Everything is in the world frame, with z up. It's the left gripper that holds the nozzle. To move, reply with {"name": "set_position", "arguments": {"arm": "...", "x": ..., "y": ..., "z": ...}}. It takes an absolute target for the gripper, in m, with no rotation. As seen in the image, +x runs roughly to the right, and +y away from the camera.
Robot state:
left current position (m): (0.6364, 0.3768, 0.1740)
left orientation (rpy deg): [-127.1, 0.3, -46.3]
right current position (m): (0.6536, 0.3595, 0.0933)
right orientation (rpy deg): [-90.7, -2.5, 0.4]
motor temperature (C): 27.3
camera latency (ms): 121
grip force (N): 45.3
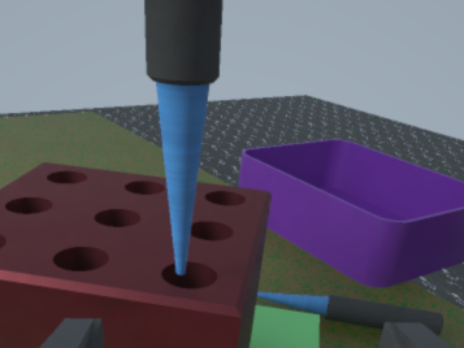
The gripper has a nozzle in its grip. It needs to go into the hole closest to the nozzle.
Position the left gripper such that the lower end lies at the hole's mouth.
{"name": "set_position", "arguments": {"arm": "left", "x": 0.6387, "y": 0.3792, "z": 0.1722}}
